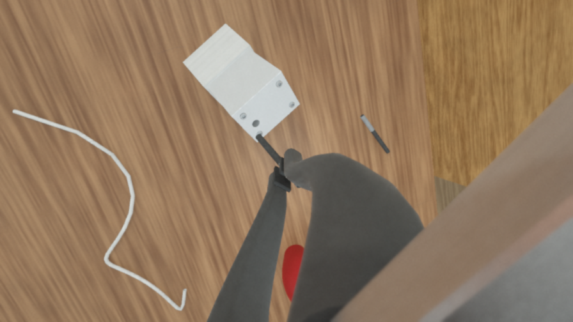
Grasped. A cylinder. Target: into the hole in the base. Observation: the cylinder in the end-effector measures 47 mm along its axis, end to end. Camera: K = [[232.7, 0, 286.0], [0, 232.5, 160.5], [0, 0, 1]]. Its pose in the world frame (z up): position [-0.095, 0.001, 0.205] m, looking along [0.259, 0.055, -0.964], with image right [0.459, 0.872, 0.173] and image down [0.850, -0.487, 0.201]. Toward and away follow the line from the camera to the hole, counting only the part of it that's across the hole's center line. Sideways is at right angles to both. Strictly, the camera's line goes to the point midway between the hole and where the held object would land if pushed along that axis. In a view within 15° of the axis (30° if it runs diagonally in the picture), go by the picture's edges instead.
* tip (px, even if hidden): [258, 136]
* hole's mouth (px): [255, 123]
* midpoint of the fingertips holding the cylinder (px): [285, 166]
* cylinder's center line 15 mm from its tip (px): [269, 149]
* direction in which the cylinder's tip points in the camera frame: [-0.53, -0.59, 0.61]
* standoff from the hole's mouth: 14.3 mm
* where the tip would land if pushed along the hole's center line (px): [248, 124]
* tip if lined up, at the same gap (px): [266, 134]
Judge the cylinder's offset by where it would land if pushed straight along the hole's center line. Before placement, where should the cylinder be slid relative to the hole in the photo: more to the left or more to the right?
It should be slid more to the right.
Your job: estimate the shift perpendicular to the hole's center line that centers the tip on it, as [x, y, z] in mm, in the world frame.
[1.8, 4.9, -2.2]
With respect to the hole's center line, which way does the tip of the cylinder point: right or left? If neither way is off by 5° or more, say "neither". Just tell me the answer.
neither
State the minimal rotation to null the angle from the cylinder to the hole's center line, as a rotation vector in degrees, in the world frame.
[0, 0, 0]
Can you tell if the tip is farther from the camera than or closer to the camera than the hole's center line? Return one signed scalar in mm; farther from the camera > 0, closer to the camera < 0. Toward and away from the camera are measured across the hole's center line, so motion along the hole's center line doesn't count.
-3.6
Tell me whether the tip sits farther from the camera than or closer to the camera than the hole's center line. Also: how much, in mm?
3.6 mm closer
